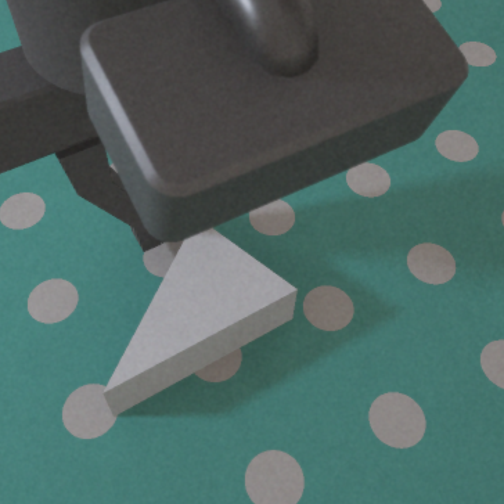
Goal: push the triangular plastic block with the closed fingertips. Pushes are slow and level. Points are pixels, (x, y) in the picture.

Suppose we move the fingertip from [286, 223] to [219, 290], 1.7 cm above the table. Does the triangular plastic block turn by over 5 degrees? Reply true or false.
false
